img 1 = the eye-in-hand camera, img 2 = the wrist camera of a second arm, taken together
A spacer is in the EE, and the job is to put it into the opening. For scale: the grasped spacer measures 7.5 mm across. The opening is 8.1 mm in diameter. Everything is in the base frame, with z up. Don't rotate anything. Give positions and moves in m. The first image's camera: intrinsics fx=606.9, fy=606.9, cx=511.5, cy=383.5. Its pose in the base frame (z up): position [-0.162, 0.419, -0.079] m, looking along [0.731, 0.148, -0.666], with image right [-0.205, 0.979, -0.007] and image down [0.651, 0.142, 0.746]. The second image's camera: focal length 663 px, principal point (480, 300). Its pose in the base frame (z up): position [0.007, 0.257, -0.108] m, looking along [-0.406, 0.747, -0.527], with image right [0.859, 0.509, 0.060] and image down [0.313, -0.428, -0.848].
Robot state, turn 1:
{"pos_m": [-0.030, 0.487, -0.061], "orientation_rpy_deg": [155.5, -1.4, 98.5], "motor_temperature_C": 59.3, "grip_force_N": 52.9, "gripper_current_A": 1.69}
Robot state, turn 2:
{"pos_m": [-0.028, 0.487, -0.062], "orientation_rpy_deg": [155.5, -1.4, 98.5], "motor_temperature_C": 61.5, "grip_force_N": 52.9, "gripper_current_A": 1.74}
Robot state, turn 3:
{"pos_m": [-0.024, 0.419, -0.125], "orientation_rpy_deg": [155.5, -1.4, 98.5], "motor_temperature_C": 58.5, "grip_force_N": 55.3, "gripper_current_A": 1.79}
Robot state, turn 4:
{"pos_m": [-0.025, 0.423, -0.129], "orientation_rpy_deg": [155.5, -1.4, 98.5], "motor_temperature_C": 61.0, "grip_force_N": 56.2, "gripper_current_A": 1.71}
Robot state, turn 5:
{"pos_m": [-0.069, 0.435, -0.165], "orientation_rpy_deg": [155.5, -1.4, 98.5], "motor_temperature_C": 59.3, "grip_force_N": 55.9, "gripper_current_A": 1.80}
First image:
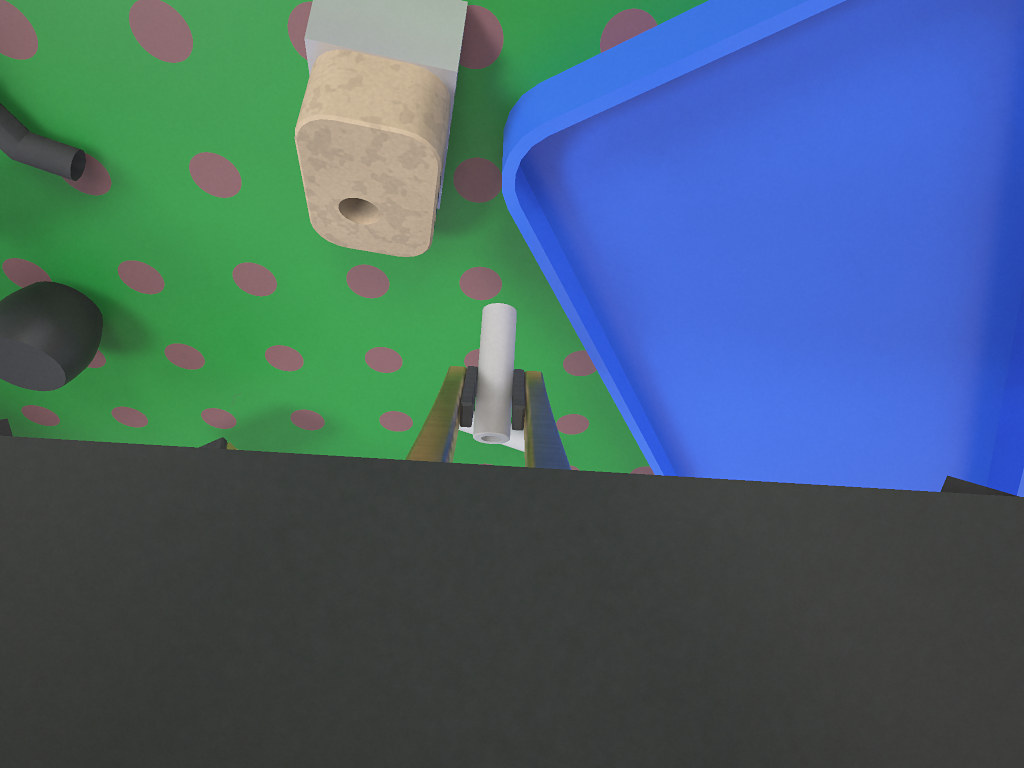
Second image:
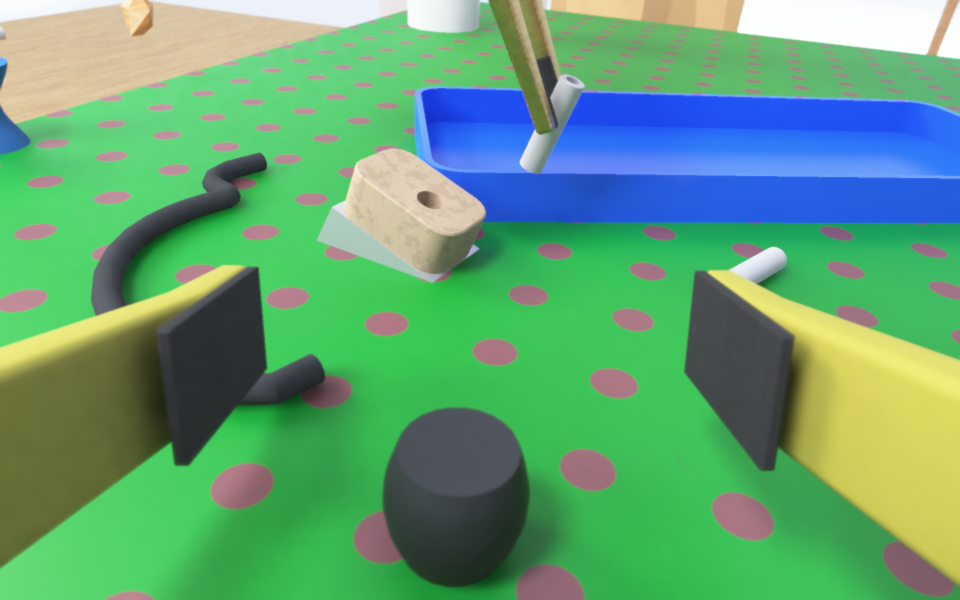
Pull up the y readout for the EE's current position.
0.435
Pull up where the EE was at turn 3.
[-0.024, 0.419, -0.125]
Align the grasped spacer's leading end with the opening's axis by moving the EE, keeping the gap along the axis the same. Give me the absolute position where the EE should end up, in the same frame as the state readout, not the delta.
[-0.081, 0.404, -0.161]
